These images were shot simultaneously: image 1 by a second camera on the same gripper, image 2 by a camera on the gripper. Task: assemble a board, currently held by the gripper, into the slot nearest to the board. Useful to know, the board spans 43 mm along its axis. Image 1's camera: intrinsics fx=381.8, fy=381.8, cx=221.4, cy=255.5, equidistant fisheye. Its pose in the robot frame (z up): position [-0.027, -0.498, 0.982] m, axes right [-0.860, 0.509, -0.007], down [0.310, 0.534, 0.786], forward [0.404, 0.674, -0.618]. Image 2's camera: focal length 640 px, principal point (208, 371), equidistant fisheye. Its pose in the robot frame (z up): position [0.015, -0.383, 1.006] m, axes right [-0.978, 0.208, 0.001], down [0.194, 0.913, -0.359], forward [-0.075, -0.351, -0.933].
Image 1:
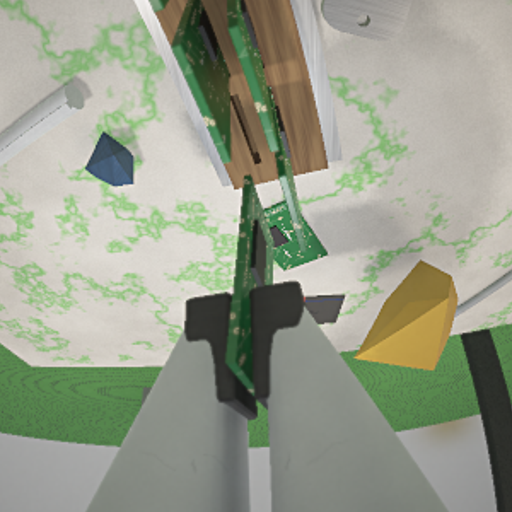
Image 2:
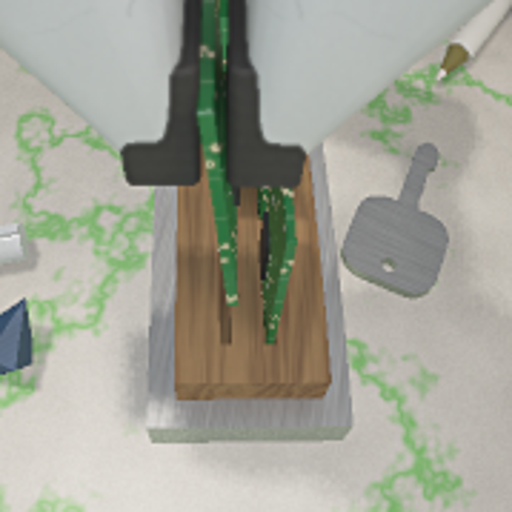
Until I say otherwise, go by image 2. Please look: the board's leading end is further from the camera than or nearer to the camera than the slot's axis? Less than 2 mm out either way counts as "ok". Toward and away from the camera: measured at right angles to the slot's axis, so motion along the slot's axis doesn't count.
nearer
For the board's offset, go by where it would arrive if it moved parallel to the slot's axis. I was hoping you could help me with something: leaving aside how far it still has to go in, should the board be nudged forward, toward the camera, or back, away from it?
back
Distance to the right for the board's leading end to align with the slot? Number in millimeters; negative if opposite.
-1.0
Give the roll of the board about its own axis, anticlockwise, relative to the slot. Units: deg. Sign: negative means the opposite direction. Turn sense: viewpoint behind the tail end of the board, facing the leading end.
-1
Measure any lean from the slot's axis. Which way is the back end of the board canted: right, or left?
It's canted left.
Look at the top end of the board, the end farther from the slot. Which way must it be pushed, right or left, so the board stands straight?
Right
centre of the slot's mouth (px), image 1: (246, 131)
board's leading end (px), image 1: (260, 211)
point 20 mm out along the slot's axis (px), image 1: (250, 176)
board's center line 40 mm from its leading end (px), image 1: (250, 372)
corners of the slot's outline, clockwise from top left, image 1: (229, 96), (237, 94), (262, 162), (254, 164)
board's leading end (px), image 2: (232, 241)
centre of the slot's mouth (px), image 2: (224, 289)
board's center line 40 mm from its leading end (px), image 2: (209, 56)
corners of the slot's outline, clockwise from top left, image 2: (218, 239), (229, 239), (231, 344), (219, 344)
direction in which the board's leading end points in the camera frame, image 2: [0.10, 0.36, 0.93]
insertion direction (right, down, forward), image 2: [0.00, 0.36, 0.93]
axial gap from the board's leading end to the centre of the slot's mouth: 27.0 mm
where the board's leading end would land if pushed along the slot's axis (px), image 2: (228, 313)
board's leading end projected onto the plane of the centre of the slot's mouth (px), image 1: (254, 145)
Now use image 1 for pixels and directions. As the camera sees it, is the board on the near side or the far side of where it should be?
the far side
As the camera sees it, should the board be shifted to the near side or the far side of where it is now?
the near side
